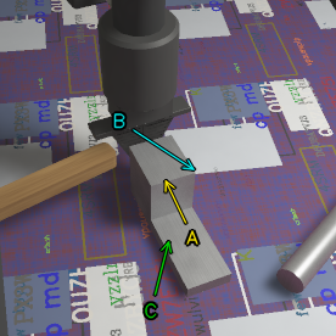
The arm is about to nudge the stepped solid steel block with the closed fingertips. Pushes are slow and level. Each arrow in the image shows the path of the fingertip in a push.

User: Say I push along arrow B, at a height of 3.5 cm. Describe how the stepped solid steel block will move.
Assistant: It slides, and turns clockwise by about 15° (seen from above).
